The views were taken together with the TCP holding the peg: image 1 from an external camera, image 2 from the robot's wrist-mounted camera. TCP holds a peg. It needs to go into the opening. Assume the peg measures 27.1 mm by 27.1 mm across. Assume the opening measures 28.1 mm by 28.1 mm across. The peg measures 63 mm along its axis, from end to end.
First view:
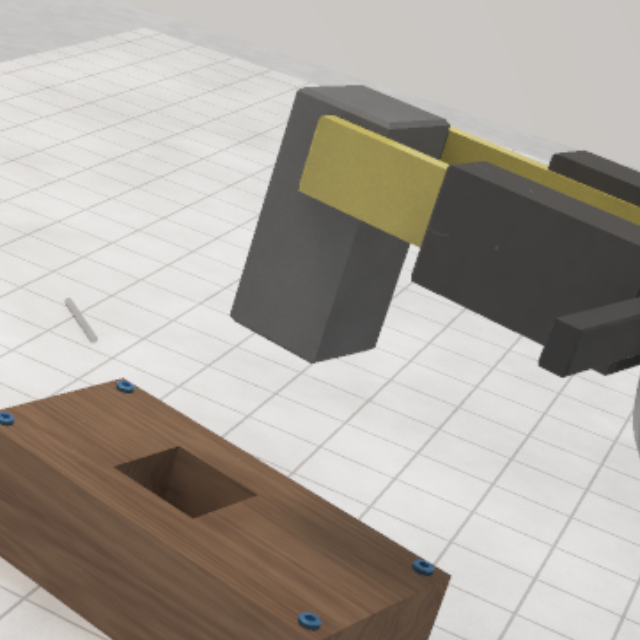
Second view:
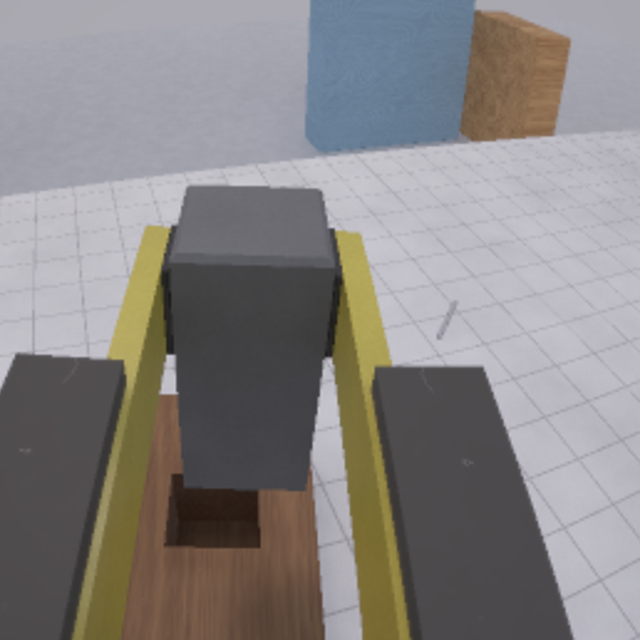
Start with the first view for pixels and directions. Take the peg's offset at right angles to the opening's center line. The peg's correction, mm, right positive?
-17.8 mm
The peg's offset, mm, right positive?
17.8 mm
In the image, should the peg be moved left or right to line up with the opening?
Left
